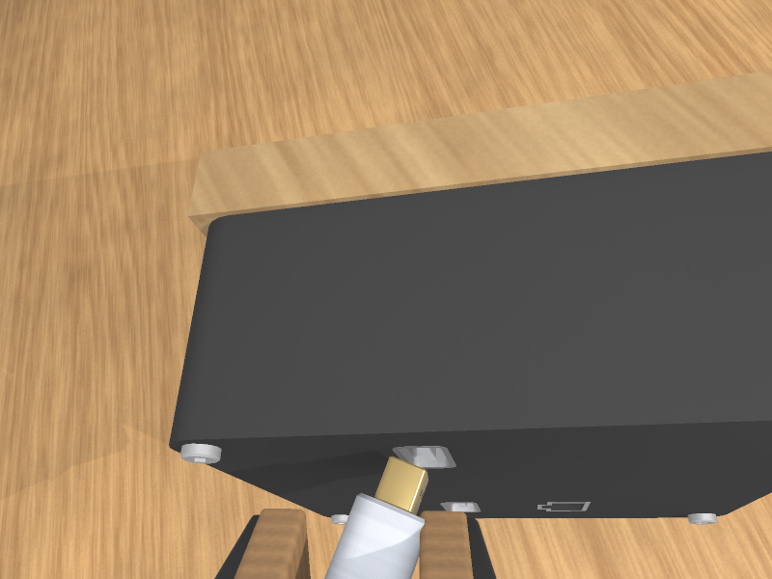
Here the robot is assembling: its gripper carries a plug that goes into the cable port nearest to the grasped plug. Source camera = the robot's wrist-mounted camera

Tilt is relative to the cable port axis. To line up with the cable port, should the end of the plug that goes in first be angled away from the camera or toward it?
away
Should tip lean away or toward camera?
away
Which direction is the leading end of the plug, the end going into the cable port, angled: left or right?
right
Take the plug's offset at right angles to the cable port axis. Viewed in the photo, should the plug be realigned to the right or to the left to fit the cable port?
Right
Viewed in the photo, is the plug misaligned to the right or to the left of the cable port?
Left
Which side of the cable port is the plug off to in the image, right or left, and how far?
Left, 2.5 mm
